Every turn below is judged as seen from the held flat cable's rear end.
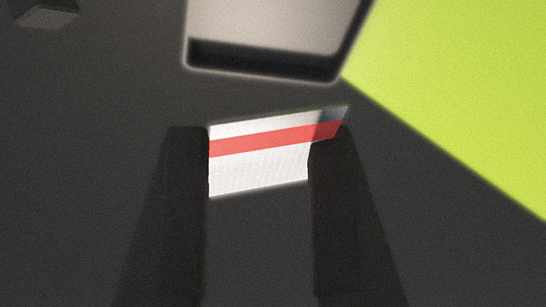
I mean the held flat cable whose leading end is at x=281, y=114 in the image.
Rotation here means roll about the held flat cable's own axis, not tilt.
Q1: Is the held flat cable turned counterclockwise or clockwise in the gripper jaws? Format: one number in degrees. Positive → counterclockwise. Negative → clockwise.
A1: -13.0
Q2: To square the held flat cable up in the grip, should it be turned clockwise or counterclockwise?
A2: counterclockwise
